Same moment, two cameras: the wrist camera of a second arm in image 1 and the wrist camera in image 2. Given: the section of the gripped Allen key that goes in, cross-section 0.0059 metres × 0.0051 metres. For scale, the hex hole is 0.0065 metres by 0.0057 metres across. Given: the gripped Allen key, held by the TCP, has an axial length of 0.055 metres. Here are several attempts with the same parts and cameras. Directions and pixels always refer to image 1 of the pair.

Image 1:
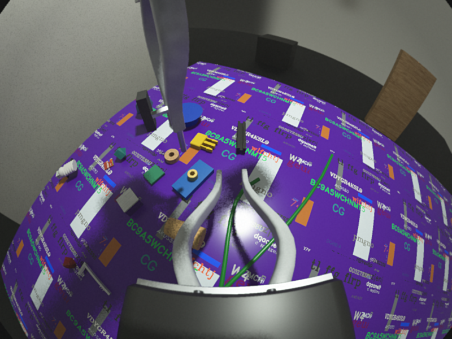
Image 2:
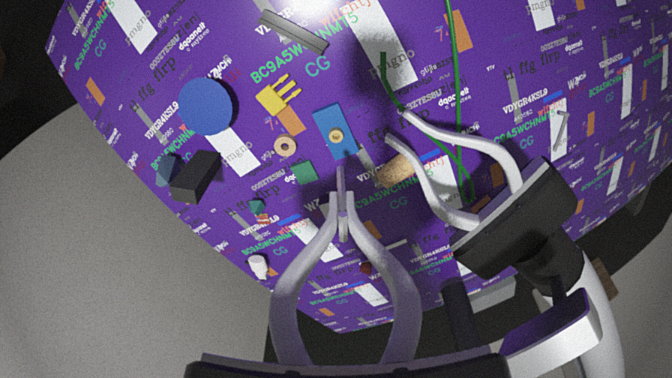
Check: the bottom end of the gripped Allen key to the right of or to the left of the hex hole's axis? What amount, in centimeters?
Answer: left, 0.26 cm
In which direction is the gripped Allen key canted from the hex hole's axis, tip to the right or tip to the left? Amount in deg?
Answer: 0°
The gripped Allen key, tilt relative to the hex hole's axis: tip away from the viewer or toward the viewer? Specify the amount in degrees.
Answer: away, 1°
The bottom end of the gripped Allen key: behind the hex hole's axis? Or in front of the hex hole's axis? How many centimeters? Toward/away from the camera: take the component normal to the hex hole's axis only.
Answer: in front, 0.32 cm

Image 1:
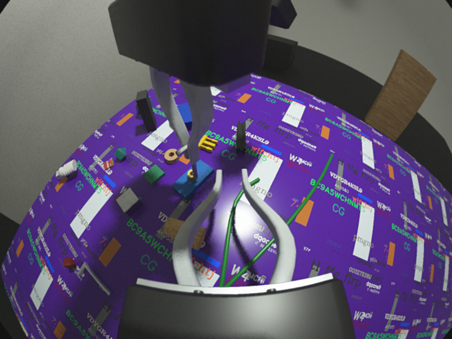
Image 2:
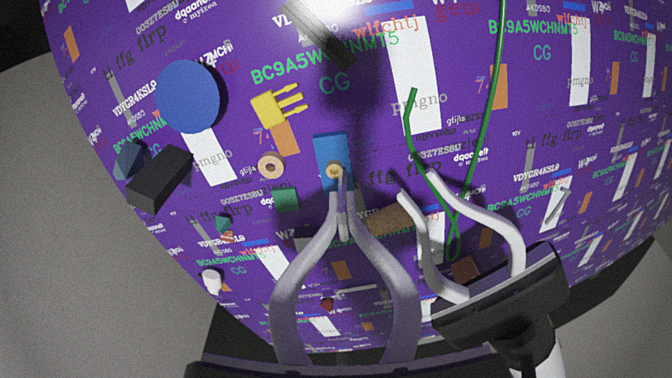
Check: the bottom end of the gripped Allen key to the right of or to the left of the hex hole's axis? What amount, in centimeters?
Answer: right, 0.27 cm
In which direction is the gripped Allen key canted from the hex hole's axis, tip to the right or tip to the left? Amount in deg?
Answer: left, 4°
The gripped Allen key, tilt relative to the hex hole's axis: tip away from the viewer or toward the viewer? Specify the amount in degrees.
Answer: toward, 4°
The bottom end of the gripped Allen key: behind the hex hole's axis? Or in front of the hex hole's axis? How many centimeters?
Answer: in front, 0.57 cm

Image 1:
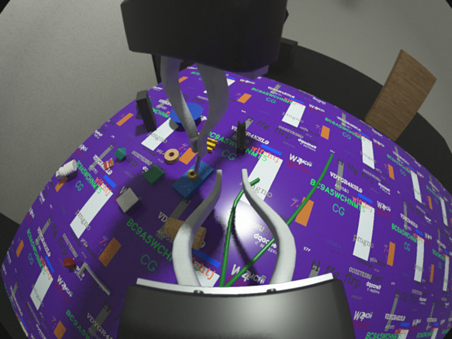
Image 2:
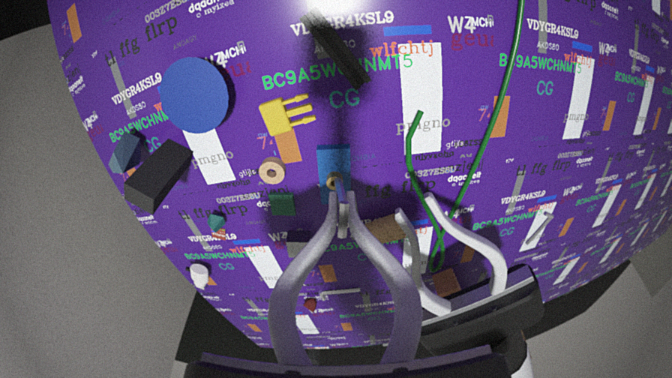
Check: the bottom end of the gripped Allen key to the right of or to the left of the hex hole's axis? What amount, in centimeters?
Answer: right, 0.44 cm
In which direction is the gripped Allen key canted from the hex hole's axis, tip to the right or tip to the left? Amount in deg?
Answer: left, 17°
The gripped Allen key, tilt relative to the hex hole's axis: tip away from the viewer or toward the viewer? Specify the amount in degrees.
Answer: toward, 7°
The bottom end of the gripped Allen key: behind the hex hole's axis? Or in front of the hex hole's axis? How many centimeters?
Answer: behind, 0.01 cm

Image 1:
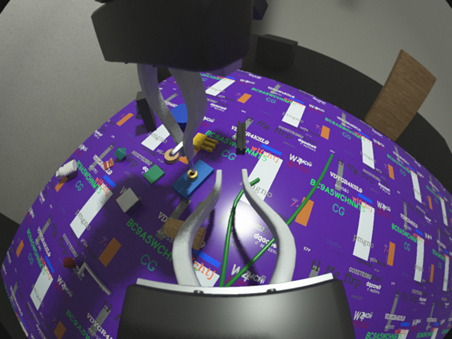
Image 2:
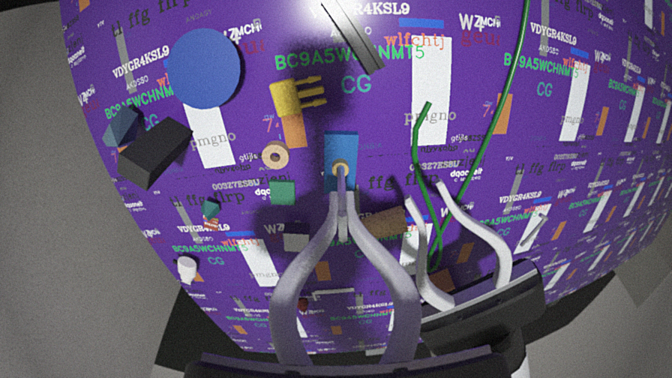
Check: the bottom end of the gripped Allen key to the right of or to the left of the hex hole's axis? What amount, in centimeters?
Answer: right, 0.22 cm
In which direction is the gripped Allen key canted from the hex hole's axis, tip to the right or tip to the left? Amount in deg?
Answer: right, 3°
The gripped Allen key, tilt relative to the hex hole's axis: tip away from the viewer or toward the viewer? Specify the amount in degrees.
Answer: 0°
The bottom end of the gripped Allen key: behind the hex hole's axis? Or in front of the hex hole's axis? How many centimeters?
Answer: behind, 0.15 cm
